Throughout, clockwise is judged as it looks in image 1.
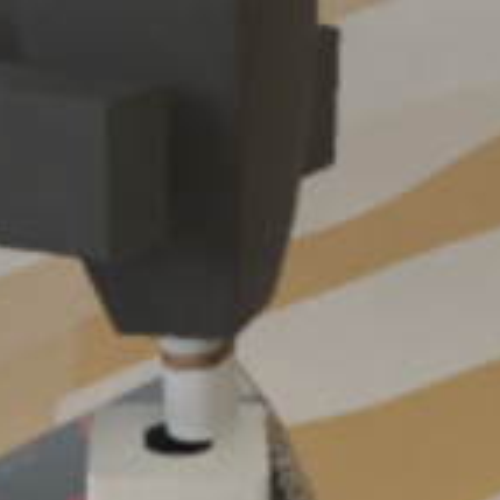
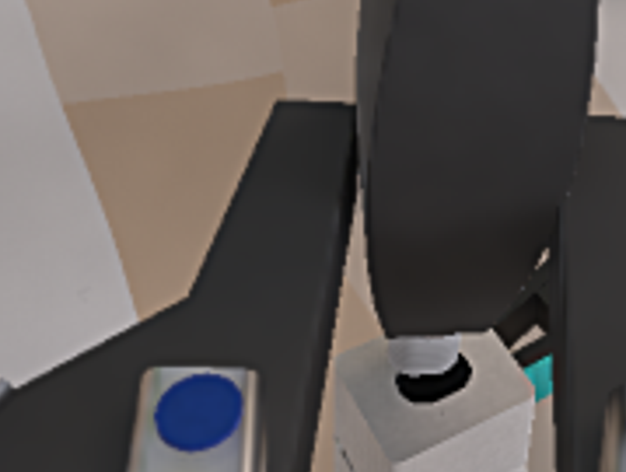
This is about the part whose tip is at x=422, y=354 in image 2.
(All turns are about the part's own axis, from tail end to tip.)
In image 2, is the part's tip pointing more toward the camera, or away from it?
away

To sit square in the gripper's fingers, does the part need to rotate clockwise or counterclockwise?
clockwise
